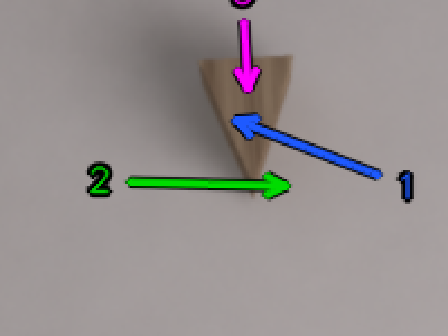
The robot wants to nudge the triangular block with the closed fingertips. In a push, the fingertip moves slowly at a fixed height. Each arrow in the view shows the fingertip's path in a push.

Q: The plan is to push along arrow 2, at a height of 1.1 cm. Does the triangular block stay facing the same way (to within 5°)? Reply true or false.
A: false
